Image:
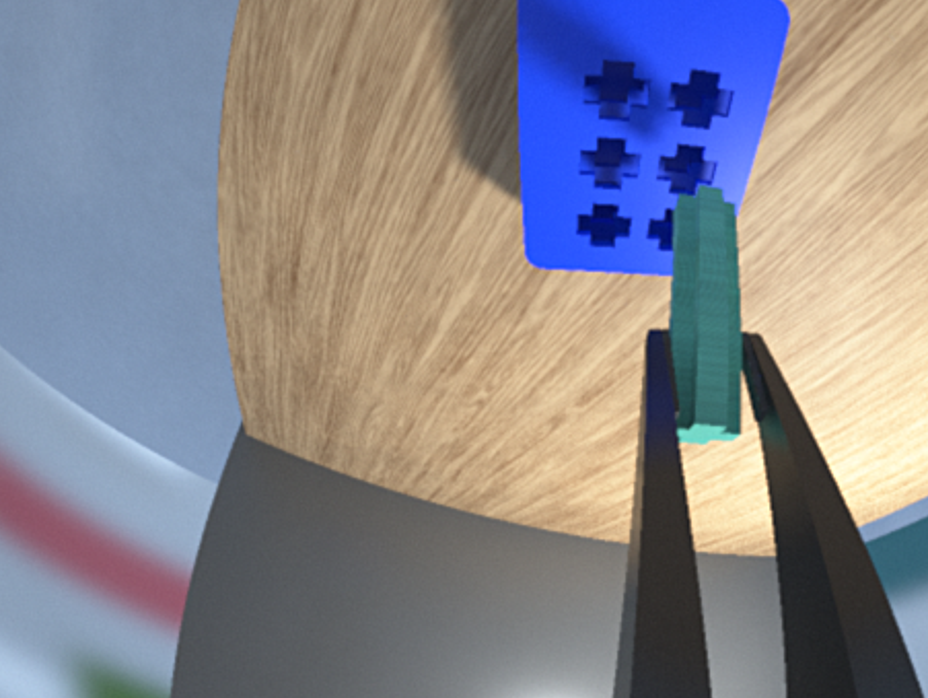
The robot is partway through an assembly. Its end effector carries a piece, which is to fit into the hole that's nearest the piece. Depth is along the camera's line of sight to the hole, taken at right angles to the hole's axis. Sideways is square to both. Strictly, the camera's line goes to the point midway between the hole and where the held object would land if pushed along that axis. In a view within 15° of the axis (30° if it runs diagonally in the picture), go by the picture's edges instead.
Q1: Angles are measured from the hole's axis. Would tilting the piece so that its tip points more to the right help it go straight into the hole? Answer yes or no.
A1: no
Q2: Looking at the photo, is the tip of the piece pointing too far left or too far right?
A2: It's pointing too far right.
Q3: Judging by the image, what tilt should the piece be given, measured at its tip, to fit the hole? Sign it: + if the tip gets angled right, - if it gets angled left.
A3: -11°
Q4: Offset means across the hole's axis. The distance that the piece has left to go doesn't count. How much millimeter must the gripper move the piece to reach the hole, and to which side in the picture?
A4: 2.5 mm to the left
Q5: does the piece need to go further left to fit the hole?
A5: yes
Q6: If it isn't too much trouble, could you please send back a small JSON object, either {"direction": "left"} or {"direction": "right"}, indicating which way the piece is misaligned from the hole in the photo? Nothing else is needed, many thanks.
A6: {"direction": "right"}
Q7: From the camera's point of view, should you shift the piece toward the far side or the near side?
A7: The near side
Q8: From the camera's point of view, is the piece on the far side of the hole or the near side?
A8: The far side
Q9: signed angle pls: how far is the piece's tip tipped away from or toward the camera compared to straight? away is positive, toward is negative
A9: -10°
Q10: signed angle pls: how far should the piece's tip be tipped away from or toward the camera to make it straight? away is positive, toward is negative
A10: +10°
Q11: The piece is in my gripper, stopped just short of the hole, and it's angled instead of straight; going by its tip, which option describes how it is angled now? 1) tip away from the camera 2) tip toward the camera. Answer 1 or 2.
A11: 2
